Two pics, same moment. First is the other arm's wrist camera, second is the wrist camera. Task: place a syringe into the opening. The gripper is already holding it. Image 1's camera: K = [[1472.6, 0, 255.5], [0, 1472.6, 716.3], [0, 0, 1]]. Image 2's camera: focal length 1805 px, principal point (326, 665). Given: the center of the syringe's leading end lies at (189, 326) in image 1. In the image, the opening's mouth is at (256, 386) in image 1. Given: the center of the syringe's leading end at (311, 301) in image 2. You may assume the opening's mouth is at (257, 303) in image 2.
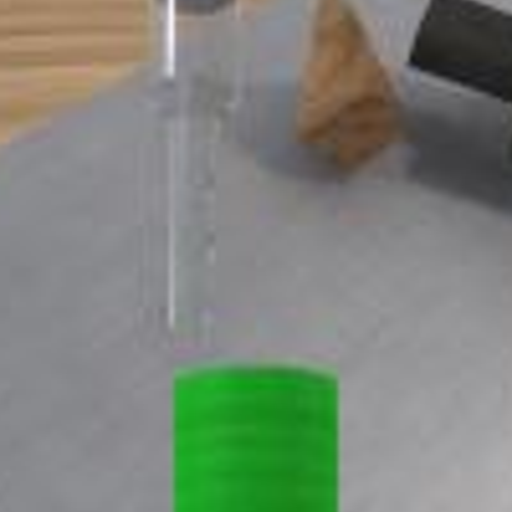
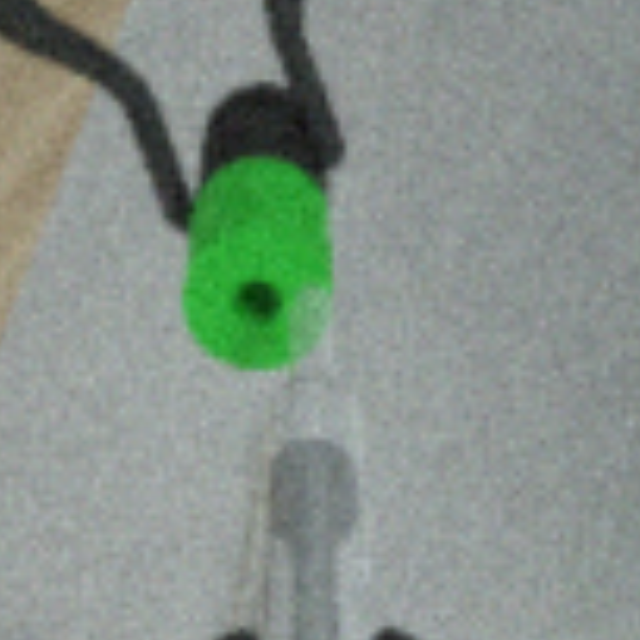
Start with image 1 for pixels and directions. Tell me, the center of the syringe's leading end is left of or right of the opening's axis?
Left

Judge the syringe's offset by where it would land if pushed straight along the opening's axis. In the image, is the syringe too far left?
Yes

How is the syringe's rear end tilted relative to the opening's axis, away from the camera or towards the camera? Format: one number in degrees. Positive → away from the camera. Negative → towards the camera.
2.3

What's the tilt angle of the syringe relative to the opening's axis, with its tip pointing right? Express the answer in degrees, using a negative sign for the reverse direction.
-1.0
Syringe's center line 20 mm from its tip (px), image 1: (192, 139)
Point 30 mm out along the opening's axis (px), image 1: (256, 101)
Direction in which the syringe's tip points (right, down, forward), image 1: [-0.02, 1.00, -0.05]
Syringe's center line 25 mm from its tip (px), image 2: (312, 418)
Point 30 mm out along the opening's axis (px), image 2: (250, 429)
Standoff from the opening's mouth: 6.3 mm
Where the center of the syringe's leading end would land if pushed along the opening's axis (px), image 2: (311, 278)
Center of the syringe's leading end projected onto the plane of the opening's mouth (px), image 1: (189, 386)

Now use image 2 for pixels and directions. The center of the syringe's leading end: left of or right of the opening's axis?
Right

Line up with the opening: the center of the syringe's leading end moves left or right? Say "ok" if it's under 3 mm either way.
Left
